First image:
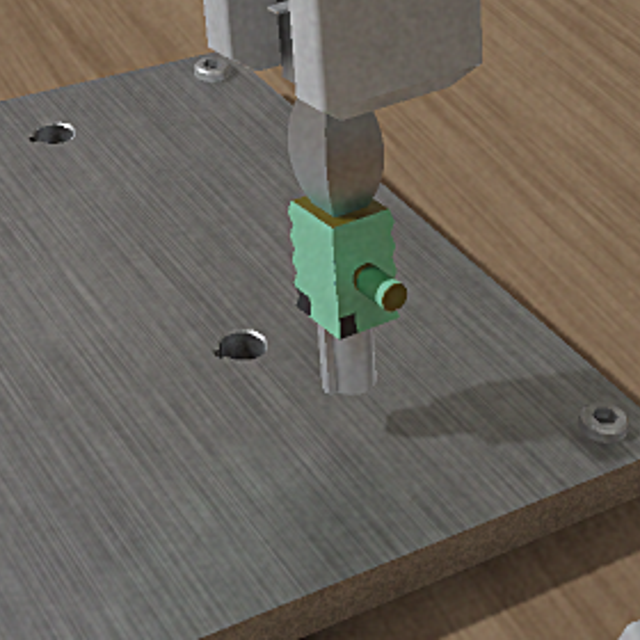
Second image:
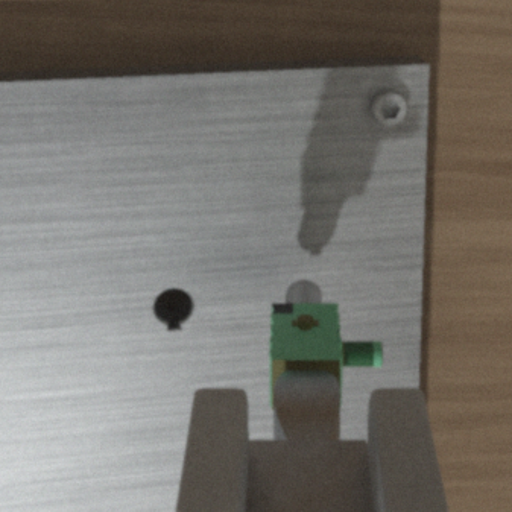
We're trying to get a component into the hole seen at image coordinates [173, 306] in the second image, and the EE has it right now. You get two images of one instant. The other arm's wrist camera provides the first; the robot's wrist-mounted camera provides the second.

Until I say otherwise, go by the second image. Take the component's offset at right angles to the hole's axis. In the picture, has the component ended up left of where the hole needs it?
No
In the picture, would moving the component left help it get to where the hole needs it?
Yes
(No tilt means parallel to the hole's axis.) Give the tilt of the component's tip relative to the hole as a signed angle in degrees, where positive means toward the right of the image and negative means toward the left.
+10°
